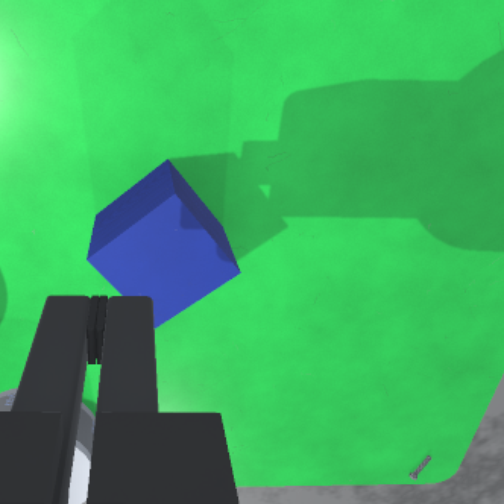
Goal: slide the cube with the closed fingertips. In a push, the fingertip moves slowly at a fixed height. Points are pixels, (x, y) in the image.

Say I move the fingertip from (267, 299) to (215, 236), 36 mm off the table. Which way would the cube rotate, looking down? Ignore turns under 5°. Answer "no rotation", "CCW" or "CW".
CCW

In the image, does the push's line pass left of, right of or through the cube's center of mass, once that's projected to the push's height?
Right of it

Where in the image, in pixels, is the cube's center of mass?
(161, 241)

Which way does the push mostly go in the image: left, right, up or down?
up
